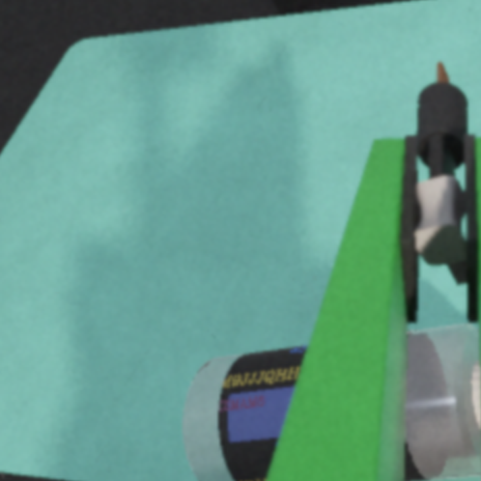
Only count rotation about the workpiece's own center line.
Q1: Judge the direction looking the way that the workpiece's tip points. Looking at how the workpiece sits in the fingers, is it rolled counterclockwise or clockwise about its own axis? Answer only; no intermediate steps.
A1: counterclockwise
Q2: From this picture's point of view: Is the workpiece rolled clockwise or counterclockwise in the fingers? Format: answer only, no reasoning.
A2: counterclockwise
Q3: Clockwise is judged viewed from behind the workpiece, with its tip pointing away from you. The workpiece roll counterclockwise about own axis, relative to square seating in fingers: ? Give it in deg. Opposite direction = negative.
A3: 18
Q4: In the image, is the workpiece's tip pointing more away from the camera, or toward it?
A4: away
